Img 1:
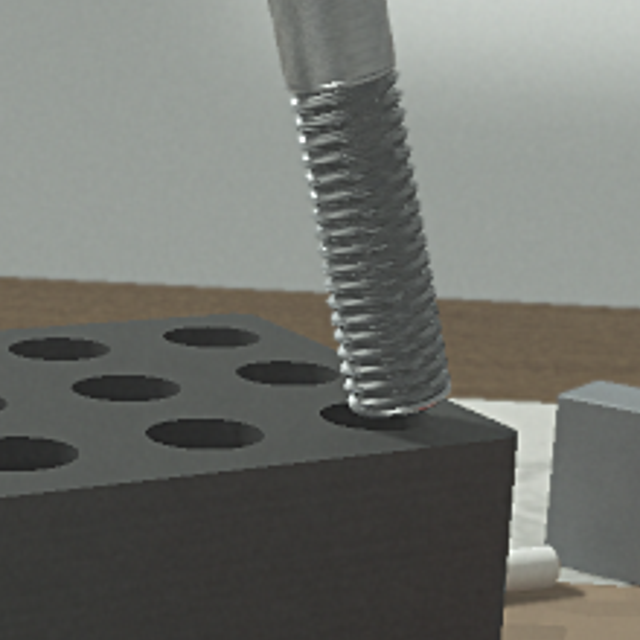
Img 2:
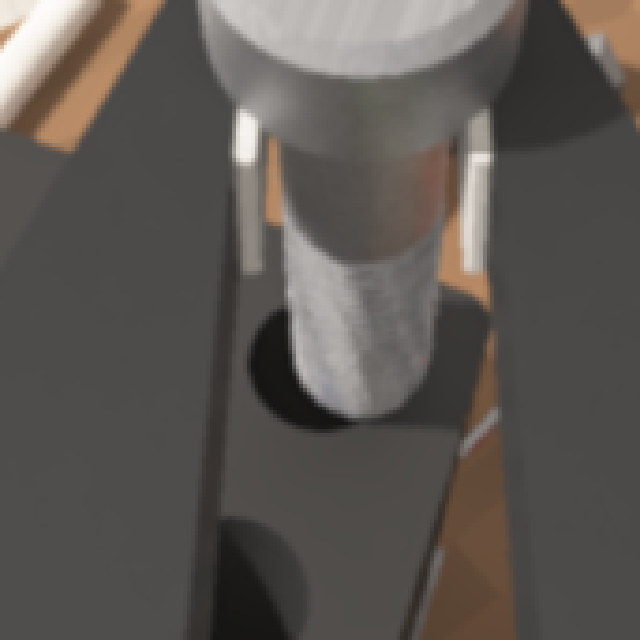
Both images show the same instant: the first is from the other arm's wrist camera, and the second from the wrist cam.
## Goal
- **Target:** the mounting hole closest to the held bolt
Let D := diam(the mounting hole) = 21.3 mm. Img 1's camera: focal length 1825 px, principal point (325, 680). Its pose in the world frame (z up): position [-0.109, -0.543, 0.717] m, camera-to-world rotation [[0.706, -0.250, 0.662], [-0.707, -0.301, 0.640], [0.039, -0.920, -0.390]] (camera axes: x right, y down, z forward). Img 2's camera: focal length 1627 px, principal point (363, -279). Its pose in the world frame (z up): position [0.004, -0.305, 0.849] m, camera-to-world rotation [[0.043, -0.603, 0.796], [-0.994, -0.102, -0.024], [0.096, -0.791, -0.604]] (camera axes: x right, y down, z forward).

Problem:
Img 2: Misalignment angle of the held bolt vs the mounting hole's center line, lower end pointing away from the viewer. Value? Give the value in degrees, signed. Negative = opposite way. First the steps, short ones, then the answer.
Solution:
If it were straight, the held bolt would be seen about 32° from end-on
It's seen about 18° from end-on
Its rear end leans 32 - 18 = 14° toward the viewer, so its lower end points away from the viewer
Final answer: 14
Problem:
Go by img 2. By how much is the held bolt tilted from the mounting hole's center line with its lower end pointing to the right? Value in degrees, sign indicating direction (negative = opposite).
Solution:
3
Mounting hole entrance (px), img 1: (376, 415)
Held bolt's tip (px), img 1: (400, 398)
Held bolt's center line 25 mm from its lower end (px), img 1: (376, 268)
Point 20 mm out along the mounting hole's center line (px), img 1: (381, 309)
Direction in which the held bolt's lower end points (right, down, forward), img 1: [0.19, 0.85, 0.48]
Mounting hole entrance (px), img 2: (319, 363)
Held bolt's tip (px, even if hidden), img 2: (363, 349)
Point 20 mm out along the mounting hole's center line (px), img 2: (331, 283)
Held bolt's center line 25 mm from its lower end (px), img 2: (363, 287)
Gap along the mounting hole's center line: 4.5 mm
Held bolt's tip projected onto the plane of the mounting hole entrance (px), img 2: (360, 366)
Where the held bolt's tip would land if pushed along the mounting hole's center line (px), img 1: (399, 422)
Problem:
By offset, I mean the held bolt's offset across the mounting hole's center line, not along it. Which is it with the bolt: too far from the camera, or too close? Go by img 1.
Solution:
Too close to the camera, 3.9 mm.
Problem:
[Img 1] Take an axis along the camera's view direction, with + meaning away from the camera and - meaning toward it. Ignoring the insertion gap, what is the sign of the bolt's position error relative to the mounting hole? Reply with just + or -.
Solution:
-
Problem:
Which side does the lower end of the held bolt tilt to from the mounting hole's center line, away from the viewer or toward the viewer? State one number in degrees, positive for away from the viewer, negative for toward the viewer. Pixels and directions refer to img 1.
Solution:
7
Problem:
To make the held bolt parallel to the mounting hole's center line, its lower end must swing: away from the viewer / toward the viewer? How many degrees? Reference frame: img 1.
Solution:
7° toward
